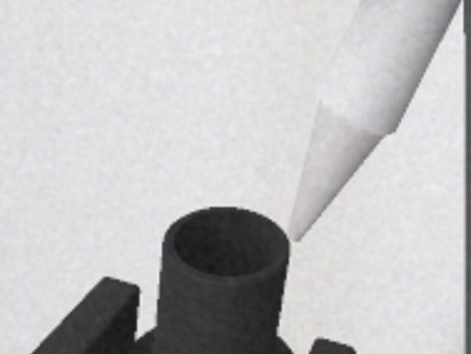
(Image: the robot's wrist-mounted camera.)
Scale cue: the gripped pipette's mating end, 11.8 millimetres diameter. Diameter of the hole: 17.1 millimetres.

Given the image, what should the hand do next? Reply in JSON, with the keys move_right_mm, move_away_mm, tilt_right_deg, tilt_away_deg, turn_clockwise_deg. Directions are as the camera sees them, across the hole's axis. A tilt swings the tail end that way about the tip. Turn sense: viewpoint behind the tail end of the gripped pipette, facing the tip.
{"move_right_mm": -10.2, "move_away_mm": 1.1, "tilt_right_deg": -17, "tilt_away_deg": -13, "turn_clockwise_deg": 0}

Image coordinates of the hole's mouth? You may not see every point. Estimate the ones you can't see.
[227, 242]

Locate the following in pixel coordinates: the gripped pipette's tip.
[292, 238]

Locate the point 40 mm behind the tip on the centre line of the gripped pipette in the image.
[403, 16]

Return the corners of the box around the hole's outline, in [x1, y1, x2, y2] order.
[174, 211, 280, 276]

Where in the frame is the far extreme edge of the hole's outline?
[234, 211]

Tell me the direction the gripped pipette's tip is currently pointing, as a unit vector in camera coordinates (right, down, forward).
[-0.44, 0.89, 0.12]

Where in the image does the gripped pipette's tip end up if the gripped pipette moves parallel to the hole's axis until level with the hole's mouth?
[290, 253]
